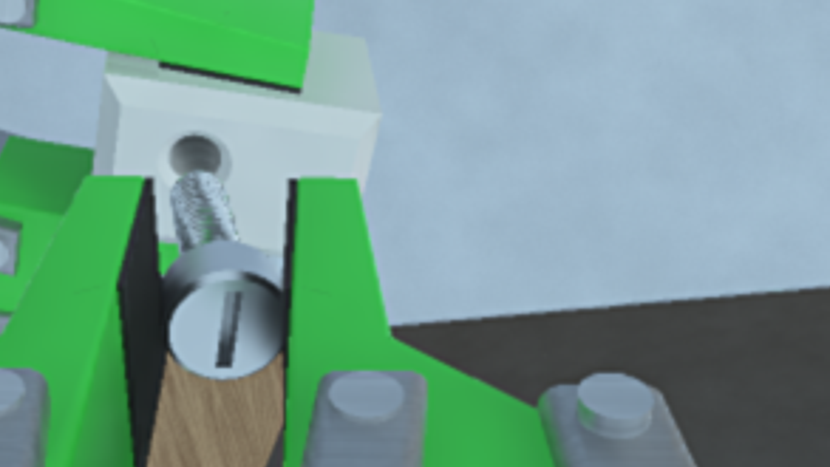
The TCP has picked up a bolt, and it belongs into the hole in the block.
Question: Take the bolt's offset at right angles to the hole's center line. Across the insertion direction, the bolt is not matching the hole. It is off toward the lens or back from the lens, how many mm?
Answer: Toward the lens, 6 mm.

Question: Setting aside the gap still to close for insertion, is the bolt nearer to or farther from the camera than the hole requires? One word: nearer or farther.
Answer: nearer

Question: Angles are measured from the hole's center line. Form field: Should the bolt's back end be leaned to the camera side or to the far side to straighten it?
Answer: The back end should be leaned 3° to the far side.

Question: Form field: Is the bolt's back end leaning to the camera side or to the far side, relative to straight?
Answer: The back end leans 3° to the camera side.

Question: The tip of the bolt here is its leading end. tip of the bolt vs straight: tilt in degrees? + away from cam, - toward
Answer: +3°

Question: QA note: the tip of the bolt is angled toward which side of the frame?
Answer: Left

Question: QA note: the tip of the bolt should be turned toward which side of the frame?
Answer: Right

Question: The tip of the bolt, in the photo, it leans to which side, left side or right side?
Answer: left
